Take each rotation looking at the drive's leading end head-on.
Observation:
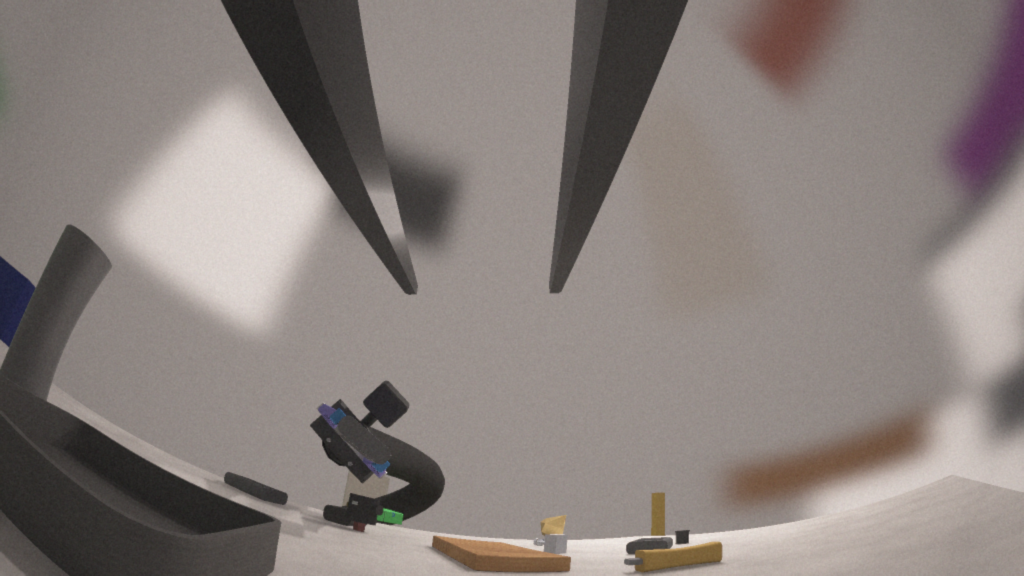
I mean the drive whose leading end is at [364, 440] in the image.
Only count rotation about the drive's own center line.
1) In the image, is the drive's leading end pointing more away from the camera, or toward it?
Toward

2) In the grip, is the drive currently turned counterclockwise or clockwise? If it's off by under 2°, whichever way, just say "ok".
Counterclockwise

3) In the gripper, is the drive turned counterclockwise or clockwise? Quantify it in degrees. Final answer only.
Counterclockwise, 7°
